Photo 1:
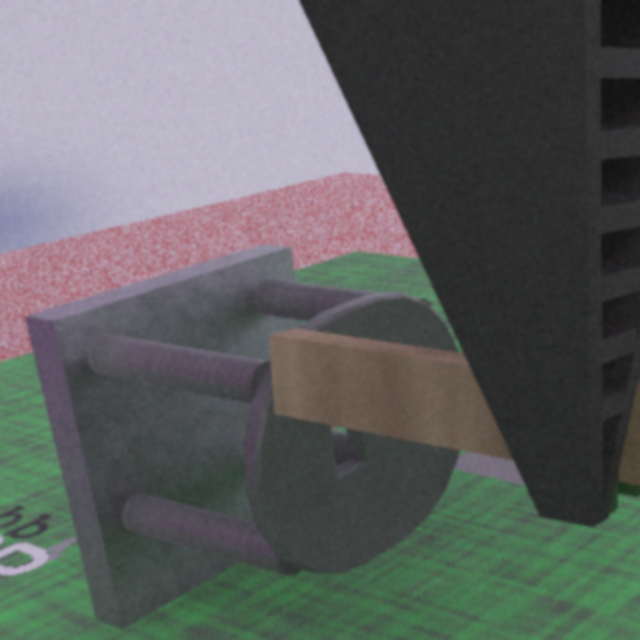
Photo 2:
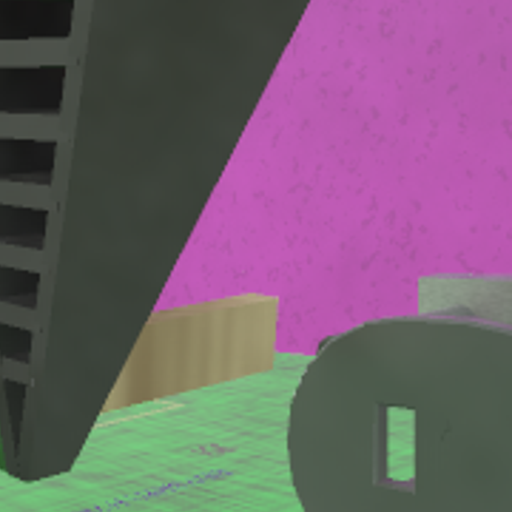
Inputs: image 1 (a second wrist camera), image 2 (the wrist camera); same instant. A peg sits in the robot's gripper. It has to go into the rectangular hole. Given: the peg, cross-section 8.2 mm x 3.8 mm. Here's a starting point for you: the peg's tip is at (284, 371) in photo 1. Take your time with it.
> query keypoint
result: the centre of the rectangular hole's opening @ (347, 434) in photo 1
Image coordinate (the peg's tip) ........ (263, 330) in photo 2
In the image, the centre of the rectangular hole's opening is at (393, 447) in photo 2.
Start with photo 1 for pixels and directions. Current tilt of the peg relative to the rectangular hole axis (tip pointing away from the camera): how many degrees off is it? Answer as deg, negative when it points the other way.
0
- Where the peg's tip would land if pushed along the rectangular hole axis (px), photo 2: (291, 324)
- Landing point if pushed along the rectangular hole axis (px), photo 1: (248, 364)
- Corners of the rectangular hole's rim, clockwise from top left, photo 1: (330, 405), (355, 393), (364, 461), (340, 475)
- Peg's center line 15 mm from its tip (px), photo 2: (171, 351)
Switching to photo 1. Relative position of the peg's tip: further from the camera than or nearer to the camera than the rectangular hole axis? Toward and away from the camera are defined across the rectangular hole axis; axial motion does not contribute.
Nearer
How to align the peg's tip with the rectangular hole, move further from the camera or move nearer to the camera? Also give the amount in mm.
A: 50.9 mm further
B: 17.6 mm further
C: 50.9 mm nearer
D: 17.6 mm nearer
B
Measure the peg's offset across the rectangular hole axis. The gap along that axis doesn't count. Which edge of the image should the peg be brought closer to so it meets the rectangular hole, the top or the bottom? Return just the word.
bottom
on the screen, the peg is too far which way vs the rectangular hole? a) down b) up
b
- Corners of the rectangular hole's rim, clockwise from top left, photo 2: (376, 405), (412, 410), (411, 489), (376, 482)
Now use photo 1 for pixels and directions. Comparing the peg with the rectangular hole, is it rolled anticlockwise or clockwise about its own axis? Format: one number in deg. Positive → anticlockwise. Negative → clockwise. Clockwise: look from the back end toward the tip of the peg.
-6
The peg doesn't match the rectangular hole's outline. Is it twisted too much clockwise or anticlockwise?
clockwise
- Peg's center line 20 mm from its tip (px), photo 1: (441, 397)
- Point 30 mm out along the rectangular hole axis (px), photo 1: (566, 477)
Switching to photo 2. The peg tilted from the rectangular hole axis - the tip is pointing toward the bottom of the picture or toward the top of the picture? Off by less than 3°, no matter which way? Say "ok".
ok
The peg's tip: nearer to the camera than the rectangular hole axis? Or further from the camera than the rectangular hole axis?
Further
